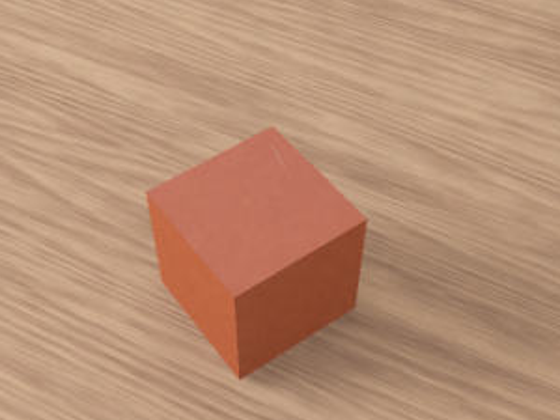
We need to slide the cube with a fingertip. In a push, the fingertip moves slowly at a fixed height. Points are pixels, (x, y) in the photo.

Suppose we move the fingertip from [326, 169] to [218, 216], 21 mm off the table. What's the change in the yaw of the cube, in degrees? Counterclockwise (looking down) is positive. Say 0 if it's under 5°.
39
